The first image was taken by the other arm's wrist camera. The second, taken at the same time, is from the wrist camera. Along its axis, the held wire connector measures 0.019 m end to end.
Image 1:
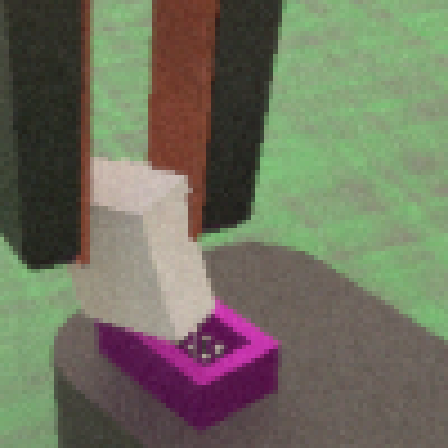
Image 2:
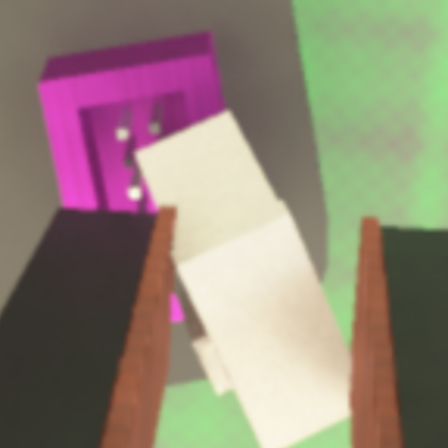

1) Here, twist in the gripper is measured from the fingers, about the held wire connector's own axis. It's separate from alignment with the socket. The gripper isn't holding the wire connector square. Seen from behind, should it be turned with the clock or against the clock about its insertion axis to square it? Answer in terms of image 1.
It should be turned with the clock.
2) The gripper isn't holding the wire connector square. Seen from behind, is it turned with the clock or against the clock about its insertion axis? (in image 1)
It's turned against the clock.
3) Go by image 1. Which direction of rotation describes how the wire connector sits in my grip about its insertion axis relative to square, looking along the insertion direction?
Counterclockwise
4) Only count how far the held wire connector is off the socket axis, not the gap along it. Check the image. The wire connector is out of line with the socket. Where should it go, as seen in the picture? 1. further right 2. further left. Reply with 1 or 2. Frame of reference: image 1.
1
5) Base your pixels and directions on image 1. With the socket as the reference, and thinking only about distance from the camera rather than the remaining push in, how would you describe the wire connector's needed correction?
Further from the camera
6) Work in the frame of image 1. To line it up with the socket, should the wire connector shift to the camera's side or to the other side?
the other side
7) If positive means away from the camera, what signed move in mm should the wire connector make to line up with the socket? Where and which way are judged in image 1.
+2.7 mm
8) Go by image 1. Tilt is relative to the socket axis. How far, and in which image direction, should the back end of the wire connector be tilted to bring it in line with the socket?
14.9° to the right
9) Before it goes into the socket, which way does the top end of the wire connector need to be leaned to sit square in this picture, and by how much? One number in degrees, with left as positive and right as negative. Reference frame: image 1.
-14.9°
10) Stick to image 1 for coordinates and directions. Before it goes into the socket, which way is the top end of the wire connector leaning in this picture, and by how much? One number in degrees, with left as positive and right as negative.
14.9°
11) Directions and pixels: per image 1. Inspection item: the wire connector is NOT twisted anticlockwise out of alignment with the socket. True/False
False
